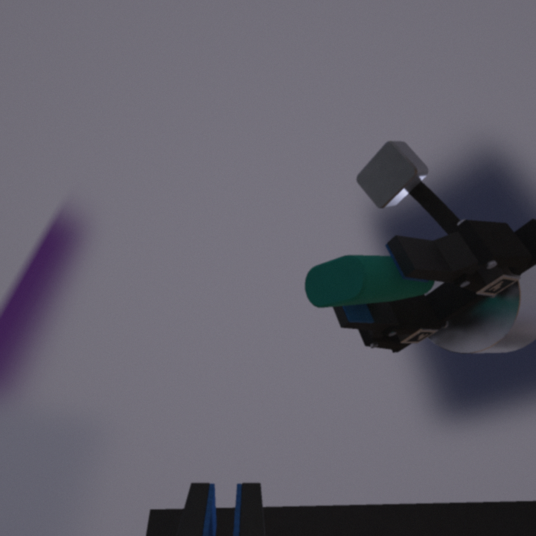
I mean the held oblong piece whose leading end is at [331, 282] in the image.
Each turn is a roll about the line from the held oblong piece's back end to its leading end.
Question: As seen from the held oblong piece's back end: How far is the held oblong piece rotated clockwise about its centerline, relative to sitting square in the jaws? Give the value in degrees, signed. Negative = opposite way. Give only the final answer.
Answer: -22
